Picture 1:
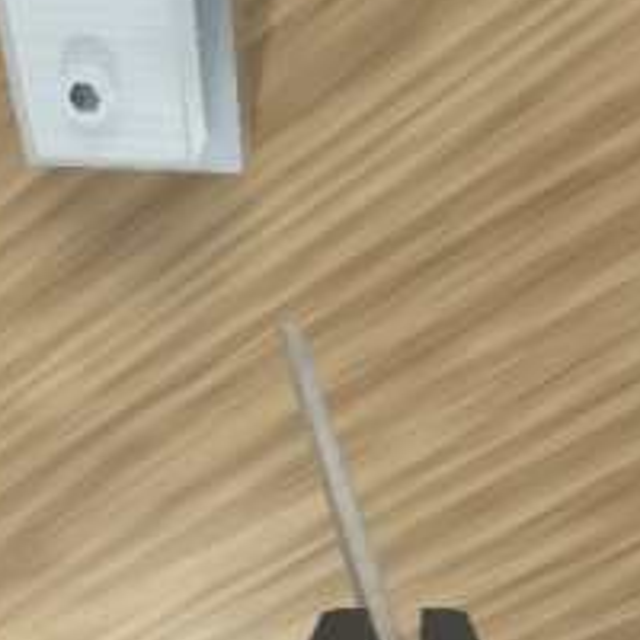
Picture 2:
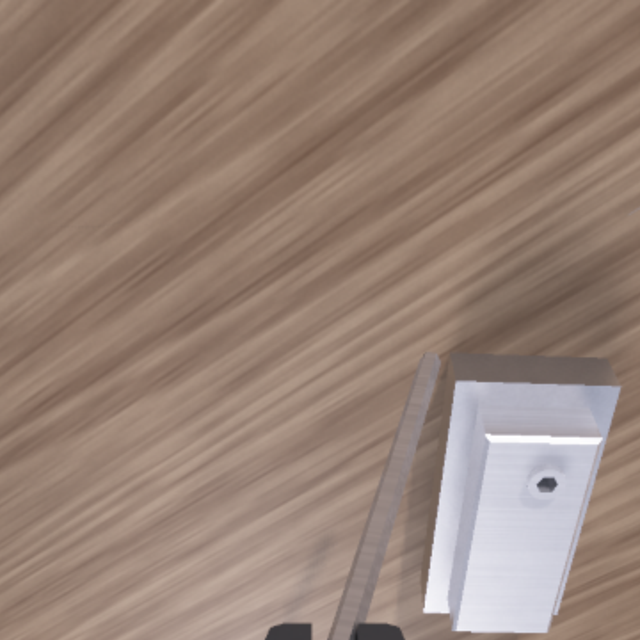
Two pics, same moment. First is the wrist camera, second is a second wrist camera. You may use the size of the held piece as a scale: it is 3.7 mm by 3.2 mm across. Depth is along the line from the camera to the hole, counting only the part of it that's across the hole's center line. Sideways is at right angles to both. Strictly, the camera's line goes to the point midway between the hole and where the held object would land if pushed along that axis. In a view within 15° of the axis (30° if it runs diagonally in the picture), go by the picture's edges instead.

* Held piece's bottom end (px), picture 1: [289, 331]
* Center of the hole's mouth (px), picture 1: [84, 98]
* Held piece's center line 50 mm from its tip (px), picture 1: [353, 539]
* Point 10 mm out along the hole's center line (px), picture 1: [65, 122]
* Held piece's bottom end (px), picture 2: [430, 360]
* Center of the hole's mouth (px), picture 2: [547, 485]
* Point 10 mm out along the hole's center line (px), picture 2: [556, 516]
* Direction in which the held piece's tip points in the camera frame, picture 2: [0.22, -0.64, 0.74]
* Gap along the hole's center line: 7.3 mm
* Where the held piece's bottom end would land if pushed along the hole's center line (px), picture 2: [427, 340]
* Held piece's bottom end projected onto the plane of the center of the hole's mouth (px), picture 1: [293, 308]
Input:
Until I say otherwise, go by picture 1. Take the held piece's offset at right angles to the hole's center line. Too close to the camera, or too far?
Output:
Too far.
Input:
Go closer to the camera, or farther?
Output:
Closer.
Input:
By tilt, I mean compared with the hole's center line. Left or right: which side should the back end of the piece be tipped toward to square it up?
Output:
Left
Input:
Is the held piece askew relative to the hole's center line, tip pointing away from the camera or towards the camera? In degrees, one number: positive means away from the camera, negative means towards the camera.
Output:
7
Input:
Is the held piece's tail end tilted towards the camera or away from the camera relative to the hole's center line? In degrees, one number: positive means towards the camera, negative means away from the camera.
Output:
7
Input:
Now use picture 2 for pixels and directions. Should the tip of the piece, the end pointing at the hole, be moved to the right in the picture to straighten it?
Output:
No
